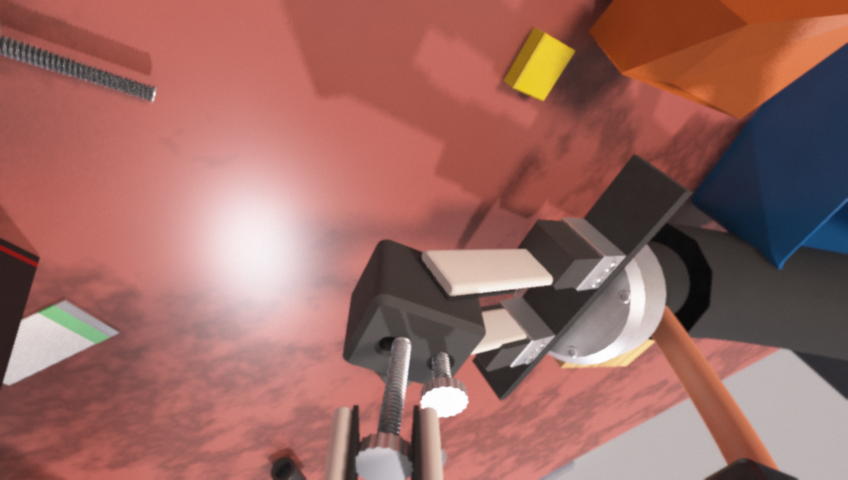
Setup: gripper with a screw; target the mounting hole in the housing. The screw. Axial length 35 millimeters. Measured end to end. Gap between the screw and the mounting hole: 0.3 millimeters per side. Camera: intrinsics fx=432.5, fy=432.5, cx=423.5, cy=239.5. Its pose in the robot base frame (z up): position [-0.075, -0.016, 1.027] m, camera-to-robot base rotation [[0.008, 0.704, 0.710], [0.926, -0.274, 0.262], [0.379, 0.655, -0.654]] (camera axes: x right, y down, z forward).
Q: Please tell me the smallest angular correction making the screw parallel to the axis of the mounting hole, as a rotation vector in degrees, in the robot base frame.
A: [-6, 5, 1]
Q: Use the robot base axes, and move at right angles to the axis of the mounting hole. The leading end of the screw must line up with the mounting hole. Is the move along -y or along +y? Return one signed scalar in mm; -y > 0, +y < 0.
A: 3.5
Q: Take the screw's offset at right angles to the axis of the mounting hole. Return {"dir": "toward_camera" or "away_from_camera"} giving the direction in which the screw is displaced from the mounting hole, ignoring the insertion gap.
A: {"dir": "toward_camera"}
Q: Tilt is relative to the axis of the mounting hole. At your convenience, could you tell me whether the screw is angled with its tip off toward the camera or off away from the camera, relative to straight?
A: Away
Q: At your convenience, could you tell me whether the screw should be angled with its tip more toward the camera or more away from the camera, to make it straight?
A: Toward
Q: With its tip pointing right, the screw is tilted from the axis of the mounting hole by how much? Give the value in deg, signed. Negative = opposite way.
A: 6
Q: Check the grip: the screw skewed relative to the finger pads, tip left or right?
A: Right
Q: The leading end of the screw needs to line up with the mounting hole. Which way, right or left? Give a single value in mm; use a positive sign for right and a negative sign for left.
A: -3.5
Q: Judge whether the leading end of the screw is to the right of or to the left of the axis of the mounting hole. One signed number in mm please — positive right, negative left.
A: 3.5
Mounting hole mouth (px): (388, 347)
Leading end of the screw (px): (401, 343)
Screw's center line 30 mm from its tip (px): (386, 443)
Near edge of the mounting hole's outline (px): (388, 339)
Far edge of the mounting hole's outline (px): (388, 354)
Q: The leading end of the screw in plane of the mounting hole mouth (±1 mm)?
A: Yes
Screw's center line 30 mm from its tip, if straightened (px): (402, 451)
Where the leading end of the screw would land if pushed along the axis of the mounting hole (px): (401, 342)
